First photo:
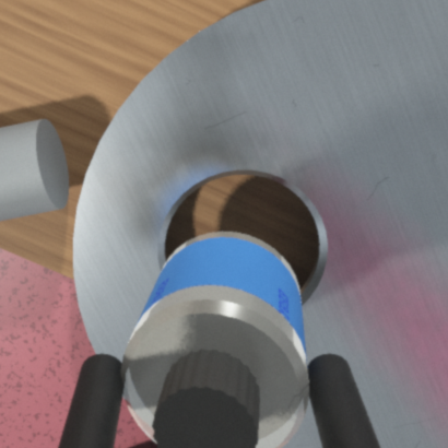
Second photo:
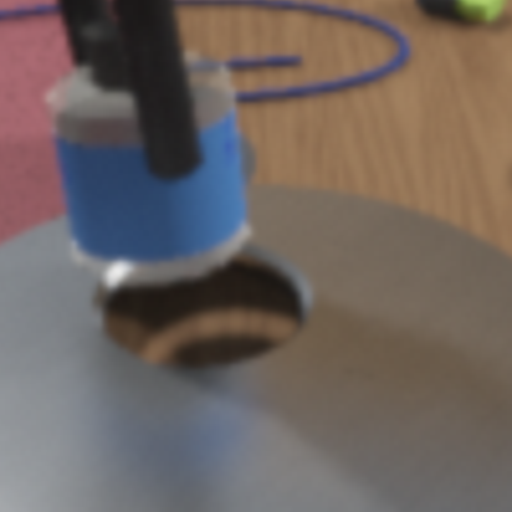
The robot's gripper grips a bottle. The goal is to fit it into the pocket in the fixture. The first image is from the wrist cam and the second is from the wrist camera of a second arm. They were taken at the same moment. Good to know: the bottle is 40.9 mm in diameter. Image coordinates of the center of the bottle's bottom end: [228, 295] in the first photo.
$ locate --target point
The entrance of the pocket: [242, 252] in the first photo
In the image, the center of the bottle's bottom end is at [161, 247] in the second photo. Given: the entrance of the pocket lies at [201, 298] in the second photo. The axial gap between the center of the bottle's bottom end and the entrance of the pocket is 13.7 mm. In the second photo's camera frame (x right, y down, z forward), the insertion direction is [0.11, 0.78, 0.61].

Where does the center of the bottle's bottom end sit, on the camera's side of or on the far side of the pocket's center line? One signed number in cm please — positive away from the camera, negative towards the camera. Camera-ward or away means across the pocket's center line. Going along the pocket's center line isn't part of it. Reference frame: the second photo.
0.24

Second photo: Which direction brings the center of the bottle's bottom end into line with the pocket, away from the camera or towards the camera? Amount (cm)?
0.24 cm towards

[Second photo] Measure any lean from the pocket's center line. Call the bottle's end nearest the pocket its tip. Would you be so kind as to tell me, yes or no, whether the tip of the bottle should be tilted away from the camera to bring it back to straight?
Yes

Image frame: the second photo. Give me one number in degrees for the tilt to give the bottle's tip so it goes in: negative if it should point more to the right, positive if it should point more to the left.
+3.3°

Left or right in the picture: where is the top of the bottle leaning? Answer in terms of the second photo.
Left
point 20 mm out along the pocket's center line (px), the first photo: [248, 281]
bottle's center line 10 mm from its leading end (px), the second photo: [156, 208]
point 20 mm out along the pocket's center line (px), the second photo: [198, 227]
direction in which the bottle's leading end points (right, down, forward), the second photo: [0.16, 0.85, 0.50]
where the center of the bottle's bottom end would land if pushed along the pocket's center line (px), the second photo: [165, 294]
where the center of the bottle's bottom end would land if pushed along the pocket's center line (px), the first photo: [225, 274]

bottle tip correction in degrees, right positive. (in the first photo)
-8.1
